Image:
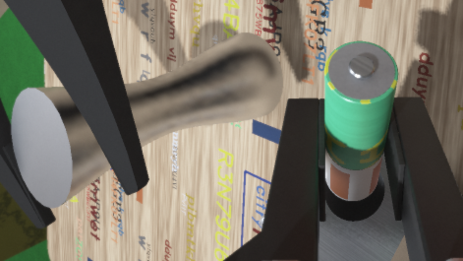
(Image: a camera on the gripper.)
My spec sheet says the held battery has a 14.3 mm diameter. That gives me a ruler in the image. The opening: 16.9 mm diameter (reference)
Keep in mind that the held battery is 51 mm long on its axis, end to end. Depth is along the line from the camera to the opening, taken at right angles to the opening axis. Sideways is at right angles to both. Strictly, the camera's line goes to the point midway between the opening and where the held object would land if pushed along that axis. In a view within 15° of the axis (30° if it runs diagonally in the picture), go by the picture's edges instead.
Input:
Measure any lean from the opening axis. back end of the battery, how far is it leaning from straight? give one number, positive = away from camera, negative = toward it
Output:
-4°
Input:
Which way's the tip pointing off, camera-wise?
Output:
Away from the camera.
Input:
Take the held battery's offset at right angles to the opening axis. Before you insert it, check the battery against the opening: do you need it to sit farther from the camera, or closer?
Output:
Closer
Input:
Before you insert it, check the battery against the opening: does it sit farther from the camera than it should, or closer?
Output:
Farther
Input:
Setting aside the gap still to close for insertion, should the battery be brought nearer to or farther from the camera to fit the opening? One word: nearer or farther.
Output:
nearer
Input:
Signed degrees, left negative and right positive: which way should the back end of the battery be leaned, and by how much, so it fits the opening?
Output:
-10°
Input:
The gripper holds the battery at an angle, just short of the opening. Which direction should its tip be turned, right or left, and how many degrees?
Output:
Right, 10 degrees
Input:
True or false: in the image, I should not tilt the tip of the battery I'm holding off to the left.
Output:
True
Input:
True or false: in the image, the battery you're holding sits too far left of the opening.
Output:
False
